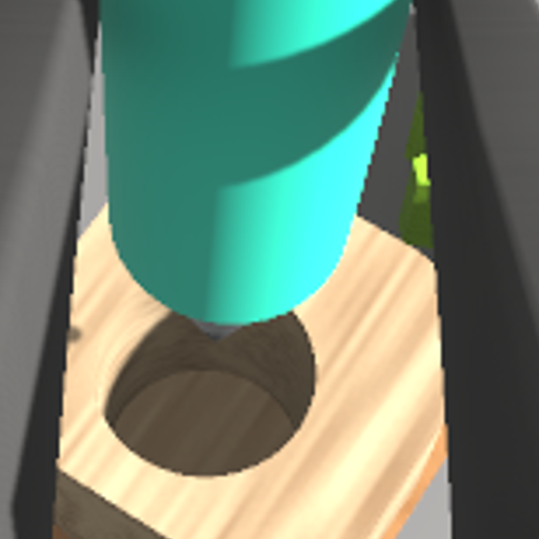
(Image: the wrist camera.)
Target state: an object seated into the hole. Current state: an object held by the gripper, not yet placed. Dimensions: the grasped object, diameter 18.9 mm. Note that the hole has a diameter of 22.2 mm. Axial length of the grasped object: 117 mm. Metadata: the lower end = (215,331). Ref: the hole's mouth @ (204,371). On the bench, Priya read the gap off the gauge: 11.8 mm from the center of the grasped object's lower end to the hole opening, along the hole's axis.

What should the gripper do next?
It's lined up and straight, so guide it straight in.

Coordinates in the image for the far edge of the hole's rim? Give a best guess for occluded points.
(206,270)

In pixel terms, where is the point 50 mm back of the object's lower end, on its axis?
(242,99)

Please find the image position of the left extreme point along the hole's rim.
(93,368)

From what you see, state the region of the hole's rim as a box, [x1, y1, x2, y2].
[93, 270, 315, 476]

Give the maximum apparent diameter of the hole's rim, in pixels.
223 px

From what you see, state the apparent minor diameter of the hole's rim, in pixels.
205 px

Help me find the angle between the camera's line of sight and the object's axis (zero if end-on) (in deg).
19°

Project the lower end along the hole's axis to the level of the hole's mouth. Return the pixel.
(214,370)
